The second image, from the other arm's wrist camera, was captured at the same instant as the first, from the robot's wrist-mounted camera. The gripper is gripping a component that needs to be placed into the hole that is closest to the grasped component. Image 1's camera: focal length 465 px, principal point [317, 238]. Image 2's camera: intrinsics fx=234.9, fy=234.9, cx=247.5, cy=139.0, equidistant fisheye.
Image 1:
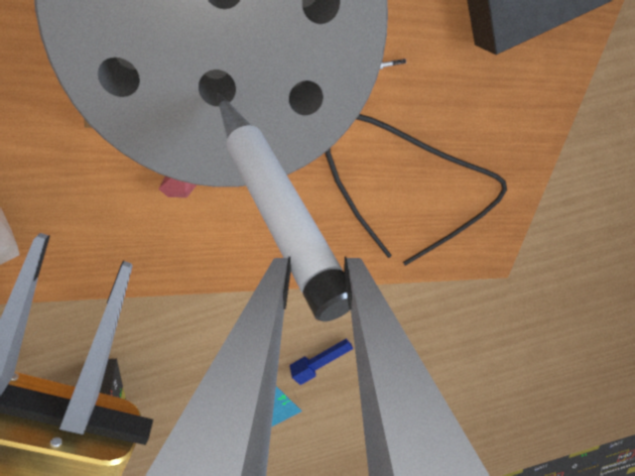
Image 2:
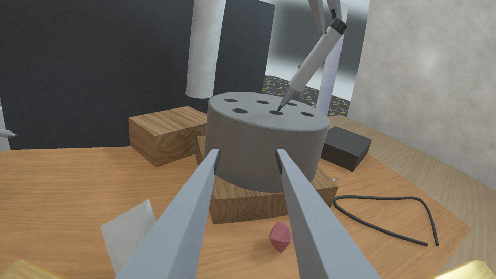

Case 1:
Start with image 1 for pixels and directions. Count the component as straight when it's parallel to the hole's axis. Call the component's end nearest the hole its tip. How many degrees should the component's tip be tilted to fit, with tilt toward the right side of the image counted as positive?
15°

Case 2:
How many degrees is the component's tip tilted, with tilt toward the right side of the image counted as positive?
-15°

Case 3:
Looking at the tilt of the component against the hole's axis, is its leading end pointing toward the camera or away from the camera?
Toward

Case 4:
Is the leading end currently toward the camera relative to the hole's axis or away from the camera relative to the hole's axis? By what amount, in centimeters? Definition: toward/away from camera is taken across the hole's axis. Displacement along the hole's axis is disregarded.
Away, 0.16 cm

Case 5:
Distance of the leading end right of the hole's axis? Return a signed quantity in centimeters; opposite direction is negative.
0.02
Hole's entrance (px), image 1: [217, 88]
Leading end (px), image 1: [218, 94]
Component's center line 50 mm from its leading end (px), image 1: [269, 186]
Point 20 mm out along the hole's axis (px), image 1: [219, 105]
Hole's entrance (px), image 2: [276, 112]
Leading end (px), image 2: [277, 111]
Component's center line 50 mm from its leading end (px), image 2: [309, 67]
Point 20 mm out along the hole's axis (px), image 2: [279, 91]
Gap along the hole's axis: 0.18 cm
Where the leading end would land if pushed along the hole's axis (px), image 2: [277, 113]
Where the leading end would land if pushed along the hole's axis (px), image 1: [218, 92]

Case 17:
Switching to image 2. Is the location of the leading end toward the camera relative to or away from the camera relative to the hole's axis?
Toward

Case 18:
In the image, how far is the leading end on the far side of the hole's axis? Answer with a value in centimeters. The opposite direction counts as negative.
-0.12

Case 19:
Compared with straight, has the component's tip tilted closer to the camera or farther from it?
Farther from the camera.

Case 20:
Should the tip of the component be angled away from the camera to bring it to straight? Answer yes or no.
no
